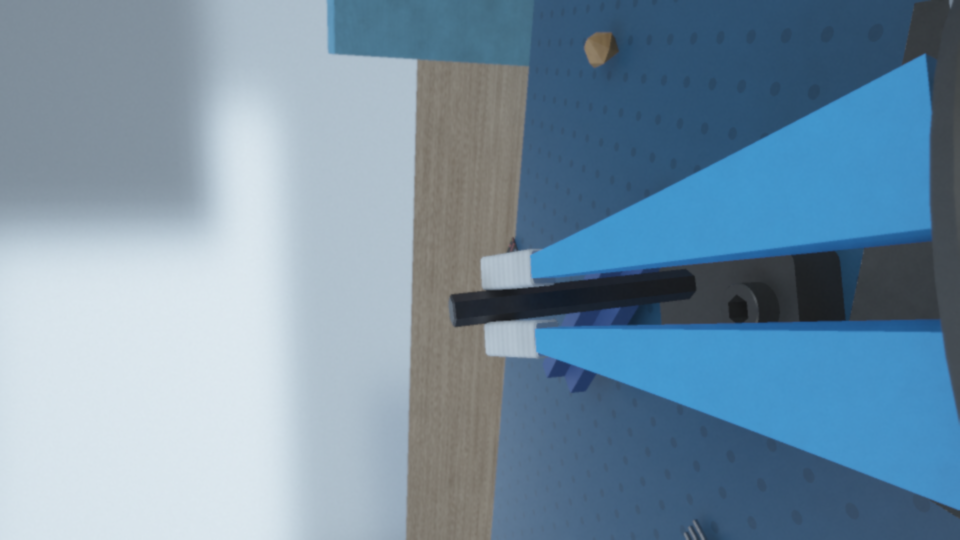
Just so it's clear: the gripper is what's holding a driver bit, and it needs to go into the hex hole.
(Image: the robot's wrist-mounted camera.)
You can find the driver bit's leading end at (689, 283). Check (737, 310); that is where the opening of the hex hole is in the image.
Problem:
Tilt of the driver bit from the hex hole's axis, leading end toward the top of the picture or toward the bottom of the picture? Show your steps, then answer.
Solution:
Leading end at (689, 283)
50 mm back along its center line: (532, 301)
If it were straight, that would be at (535, 291)
The difference has a component of 9.5 px toward the bottom of the picture
At about 3.55 px/mm, that's 9.5 / 3.55 = 2.7 mm
Its tail end leans asin(2.7 / 50) = 3° that way, so its leading end points toward the top of the picture
Answer: up

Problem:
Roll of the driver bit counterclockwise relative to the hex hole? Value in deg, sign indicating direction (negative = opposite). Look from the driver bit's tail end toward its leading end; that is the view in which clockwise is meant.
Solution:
0

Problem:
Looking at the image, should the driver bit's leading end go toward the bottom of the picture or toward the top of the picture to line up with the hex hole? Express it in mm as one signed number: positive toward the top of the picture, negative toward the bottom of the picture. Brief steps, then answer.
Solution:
Leading end at (689, 283), hex hole at (737, 310)
Gap along the axis ≈ 17.0 mm
Pushed straight in, it lands at (736, 281)
Its miss has a component of 29.0 px toward the top of the picture
Scale that way ≈ 3.23 px/mm
Offset = 29.0 / 3.23 = 9.0 mm
Answer: -9.0

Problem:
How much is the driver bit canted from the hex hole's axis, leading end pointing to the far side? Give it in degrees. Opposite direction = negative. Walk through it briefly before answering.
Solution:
If it were straight, the driver bit would be seen about 54° from end-on
It's seen about 59° from end-on
Its tail end leans 59 - 54 = 5° to the far side, so its leading end points to the near side
Answer: -5
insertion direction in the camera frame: [0.96, -0.04, 0.29]
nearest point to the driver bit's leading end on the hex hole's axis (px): (690, 313)
